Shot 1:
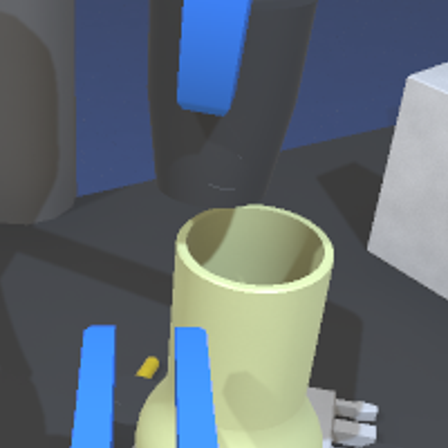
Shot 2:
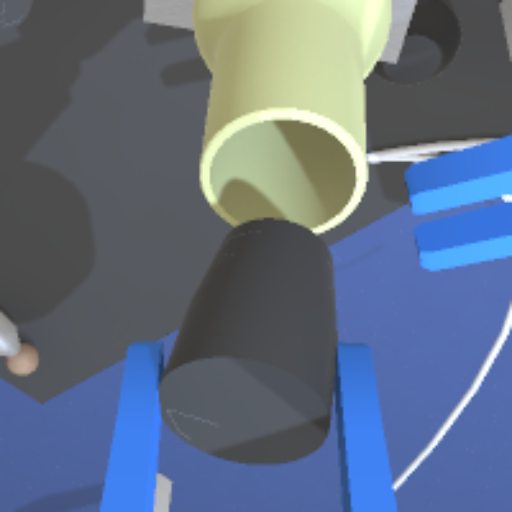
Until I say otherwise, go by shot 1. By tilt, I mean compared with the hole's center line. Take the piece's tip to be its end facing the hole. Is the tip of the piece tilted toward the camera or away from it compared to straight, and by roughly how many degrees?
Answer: Toward the camera, 6.5°
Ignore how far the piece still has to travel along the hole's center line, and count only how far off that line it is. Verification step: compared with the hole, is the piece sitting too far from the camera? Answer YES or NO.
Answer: YES
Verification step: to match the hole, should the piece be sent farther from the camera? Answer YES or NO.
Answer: NO
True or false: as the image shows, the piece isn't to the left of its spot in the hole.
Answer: False
